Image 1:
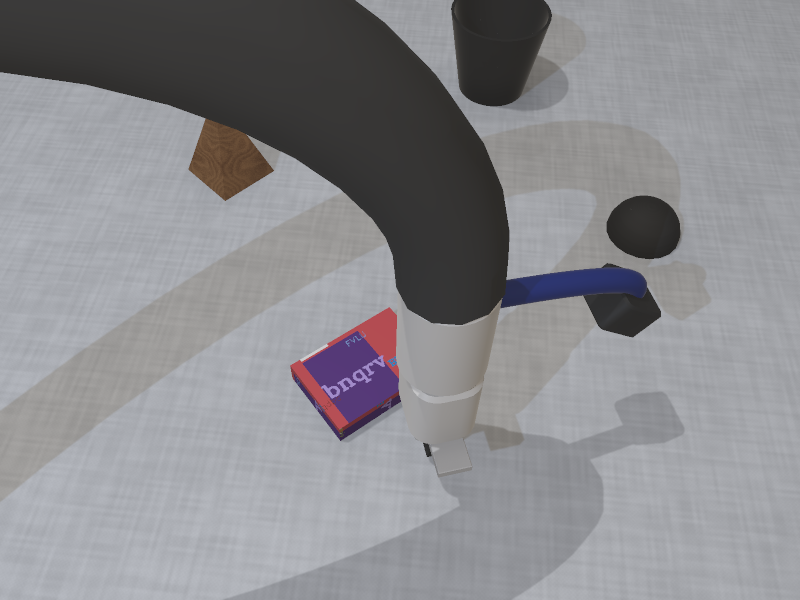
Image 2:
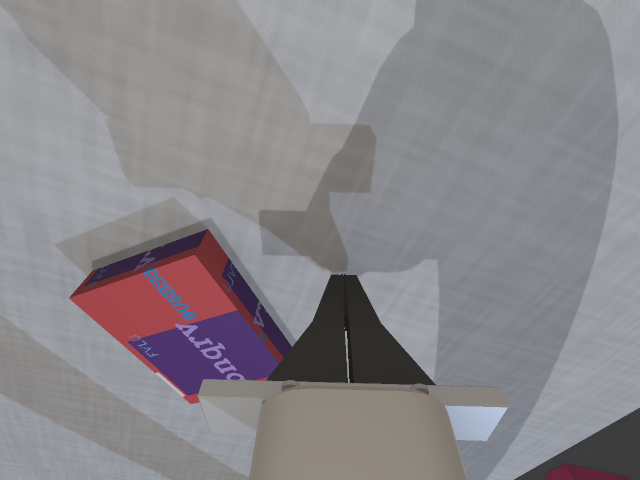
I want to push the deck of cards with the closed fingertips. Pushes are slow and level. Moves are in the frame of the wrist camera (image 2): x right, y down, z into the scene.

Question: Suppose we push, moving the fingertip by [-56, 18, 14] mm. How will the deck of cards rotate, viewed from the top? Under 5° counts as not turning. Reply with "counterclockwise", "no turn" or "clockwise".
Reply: no turn

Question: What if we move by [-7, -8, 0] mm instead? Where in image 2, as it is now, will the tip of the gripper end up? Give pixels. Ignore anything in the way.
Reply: [326, 263]

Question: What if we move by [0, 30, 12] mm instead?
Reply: [341, 342]

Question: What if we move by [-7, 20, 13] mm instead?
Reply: [327, 320]
